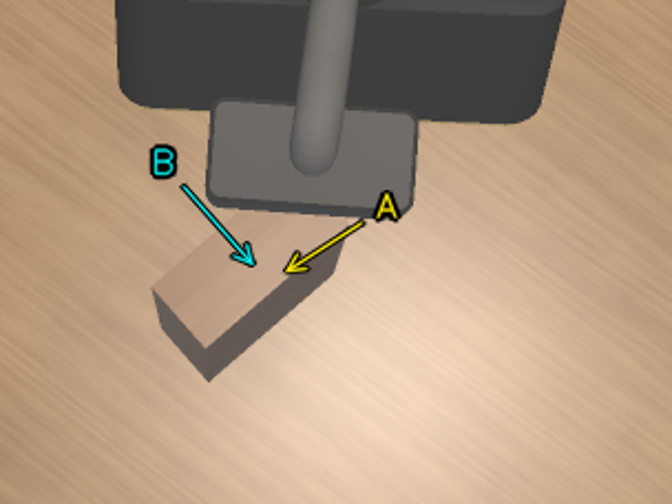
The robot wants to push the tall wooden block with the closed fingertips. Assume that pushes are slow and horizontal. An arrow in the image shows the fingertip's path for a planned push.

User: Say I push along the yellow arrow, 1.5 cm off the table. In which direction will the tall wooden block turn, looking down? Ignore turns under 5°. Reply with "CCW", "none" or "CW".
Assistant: none
